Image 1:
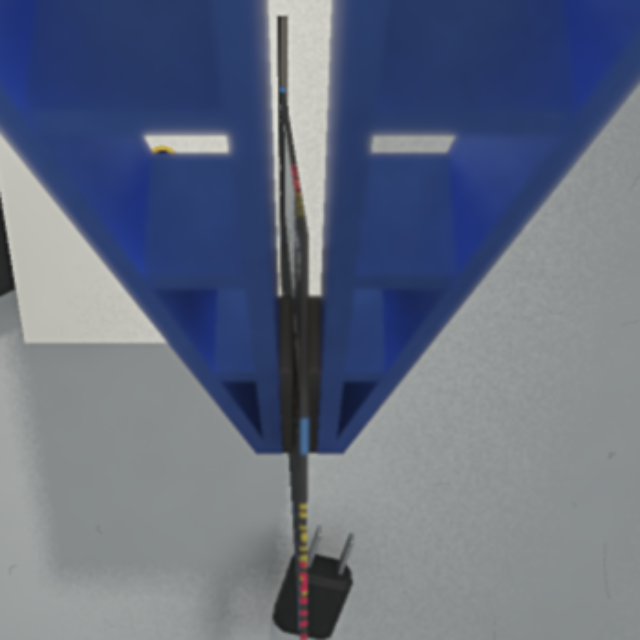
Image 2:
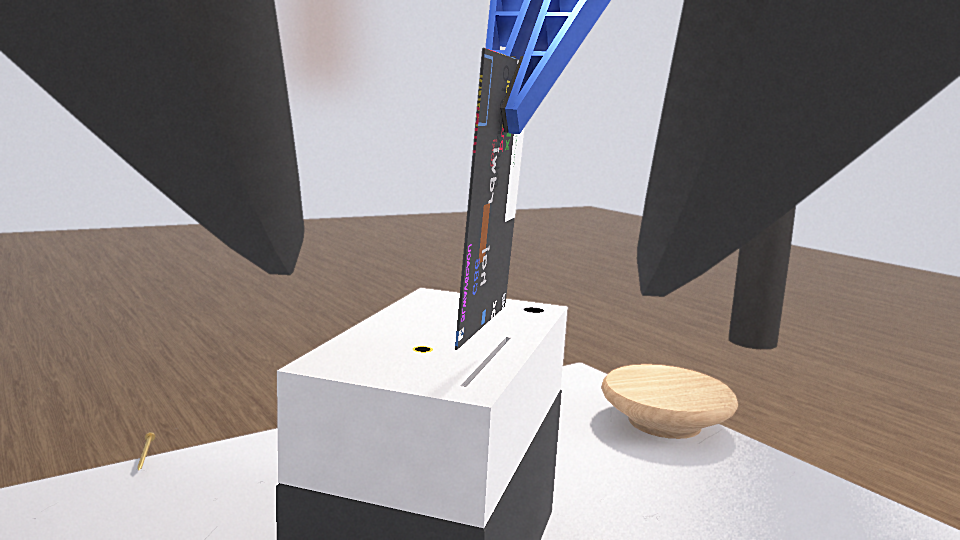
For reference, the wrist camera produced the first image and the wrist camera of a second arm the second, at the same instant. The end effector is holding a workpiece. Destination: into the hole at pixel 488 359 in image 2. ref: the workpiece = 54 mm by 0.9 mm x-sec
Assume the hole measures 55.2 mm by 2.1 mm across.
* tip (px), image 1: [283, 232]
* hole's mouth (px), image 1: [283, 164]
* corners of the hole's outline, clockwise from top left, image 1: [276, 17], [287, 17], [289, 291], [279, 291]
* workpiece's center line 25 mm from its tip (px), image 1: [287, 277]
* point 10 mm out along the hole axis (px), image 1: [282, 177]
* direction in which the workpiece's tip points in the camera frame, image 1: [-0.04, -0.50, 0.86]
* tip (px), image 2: [482, 326]
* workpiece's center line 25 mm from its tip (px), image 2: [489, 252]
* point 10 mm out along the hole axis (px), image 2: [489, 331]
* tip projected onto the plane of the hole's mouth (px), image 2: [480, 368]
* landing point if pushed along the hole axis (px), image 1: [284, 210]

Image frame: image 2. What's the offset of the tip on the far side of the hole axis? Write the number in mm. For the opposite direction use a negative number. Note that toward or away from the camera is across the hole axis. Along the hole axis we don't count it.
-9.1

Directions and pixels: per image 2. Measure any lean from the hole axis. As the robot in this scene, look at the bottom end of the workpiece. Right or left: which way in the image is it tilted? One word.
left

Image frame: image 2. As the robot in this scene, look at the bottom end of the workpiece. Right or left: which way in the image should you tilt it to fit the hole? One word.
right

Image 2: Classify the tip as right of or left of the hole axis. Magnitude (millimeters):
2.5 mm left

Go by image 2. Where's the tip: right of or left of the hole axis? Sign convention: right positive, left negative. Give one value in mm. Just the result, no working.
-2.5

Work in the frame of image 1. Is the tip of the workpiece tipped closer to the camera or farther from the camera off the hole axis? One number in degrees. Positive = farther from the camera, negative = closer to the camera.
0
